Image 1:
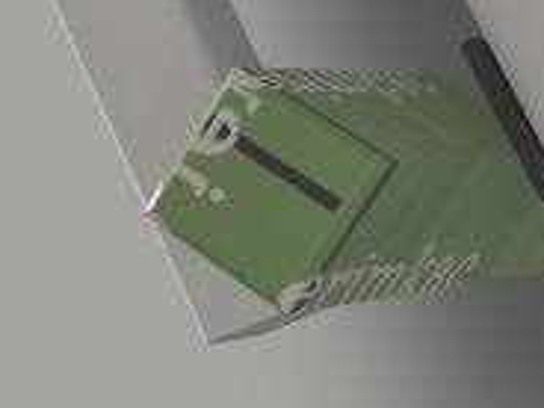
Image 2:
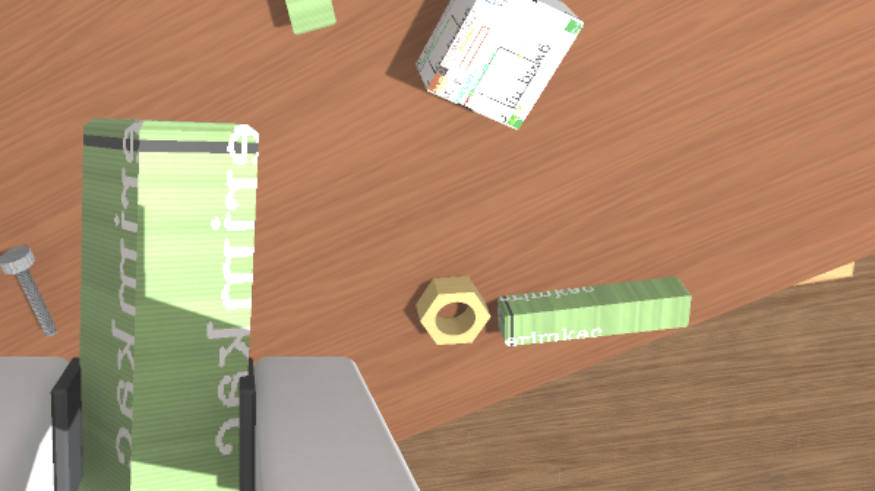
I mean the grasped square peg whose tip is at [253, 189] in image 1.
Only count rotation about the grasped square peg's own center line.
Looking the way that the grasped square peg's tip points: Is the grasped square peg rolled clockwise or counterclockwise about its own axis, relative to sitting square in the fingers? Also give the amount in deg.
clockwise, 31°
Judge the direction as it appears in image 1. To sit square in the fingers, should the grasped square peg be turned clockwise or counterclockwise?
clockwise
